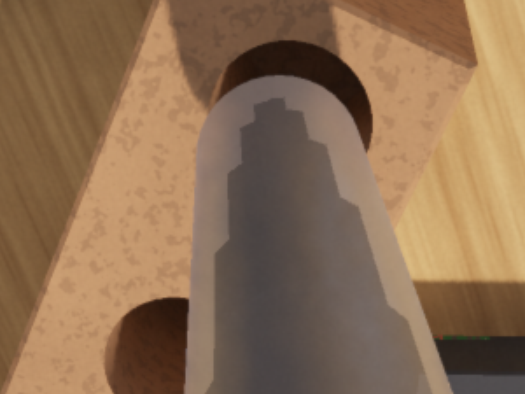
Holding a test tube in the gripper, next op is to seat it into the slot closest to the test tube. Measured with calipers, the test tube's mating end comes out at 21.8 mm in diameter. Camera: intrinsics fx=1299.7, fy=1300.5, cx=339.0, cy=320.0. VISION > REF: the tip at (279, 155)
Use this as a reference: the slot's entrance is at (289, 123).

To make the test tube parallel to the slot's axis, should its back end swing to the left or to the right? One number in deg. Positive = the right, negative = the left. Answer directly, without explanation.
-7

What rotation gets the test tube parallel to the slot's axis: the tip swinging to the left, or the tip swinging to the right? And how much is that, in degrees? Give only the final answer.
right, 7 deg

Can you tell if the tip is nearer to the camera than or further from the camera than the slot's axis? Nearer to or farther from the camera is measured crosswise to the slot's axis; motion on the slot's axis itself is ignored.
further
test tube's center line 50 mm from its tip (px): (301, 305)
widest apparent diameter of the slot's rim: 167 px
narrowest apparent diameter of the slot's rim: 160 px
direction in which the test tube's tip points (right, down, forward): [-0.09, -0.41, 0.91]
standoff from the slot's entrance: 12 mm
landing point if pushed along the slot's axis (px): (286, 130)
